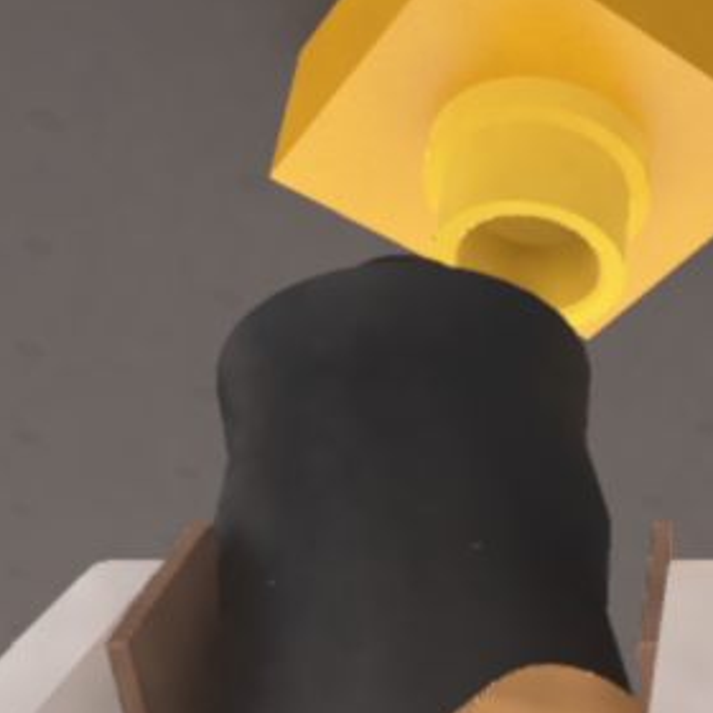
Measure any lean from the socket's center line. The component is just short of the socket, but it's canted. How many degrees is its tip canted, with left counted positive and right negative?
+9°
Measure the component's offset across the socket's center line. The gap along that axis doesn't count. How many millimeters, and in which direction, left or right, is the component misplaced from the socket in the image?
10.6 mm, left
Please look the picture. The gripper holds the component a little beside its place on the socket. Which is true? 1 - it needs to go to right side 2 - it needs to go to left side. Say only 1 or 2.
1
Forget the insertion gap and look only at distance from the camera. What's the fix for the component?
Move it away from the camera.
